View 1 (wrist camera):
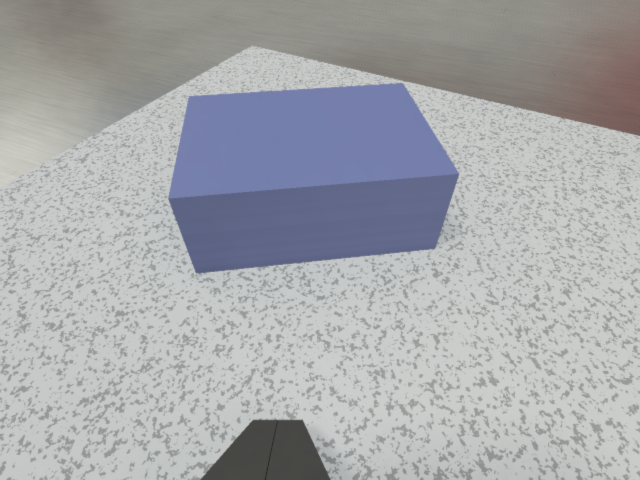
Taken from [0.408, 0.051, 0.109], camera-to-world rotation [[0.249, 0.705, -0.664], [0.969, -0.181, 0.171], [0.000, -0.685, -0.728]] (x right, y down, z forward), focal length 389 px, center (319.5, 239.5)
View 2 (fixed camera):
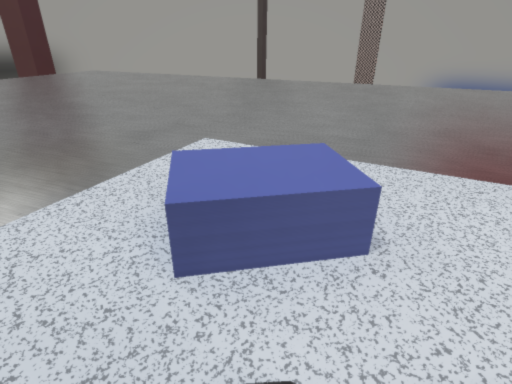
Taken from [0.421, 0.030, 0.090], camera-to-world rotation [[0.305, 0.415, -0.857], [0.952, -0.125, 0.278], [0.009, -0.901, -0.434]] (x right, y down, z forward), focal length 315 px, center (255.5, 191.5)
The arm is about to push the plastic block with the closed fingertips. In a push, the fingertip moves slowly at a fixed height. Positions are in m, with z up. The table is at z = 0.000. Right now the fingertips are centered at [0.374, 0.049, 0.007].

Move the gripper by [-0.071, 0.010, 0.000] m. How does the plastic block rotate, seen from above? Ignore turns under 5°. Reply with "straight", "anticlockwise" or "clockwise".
clockwise

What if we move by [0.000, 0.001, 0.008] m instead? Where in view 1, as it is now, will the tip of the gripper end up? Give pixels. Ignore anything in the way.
[281, 417]

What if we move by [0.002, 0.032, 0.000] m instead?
[402, 403]
